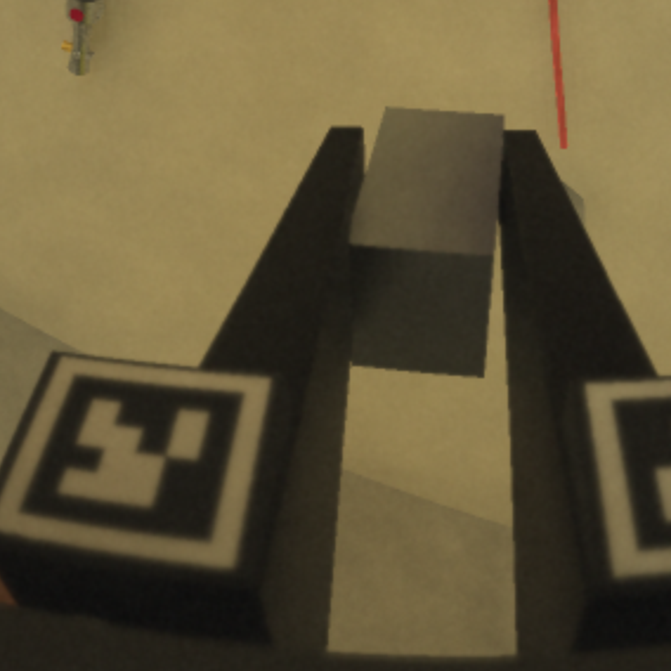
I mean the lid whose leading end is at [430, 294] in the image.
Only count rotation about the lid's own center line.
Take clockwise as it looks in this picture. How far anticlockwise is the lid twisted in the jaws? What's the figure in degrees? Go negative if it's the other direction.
-6
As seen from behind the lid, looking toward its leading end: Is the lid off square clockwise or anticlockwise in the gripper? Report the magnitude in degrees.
Clockwise, 6°
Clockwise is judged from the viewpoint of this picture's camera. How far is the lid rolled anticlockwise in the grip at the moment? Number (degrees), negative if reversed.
-6
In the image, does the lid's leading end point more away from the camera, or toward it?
Away
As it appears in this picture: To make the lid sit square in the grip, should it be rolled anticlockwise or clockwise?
Anticlockwise
